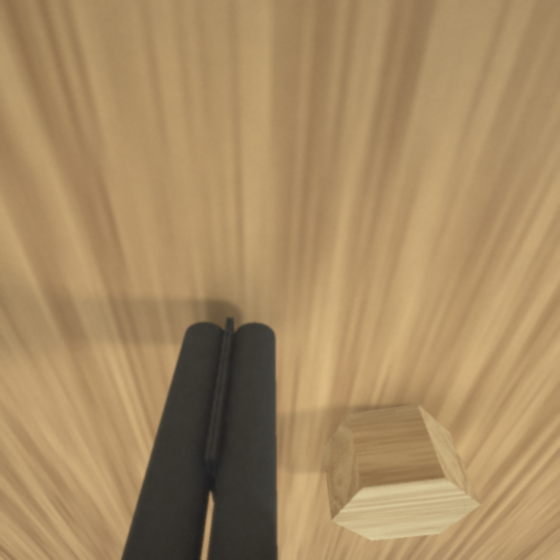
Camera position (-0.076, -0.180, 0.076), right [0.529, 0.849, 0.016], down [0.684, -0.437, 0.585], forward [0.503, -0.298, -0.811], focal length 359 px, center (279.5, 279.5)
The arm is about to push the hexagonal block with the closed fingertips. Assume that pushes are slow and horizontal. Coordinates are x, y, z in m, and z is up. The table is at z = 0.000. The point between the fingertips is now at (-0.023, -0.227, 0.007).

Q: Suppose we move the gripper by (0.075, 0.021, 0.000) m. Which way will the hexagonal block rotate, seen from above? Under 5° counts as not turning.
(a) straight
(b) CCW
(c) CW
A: c

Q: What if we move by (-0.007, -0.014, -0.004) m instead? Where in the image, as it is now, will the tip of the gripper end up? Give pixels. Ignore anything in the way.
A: (178, 334)
